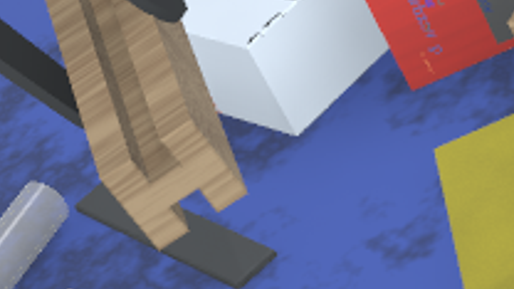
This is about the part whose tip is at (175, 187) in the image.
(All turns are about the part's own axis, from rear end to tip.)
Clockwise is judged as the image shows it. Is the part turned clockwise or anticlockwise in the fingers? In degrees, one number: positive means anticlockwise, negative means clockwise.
-26
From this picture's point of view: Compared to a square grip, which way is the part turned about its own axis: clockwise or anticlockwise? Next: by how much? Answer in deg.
26° clockwise
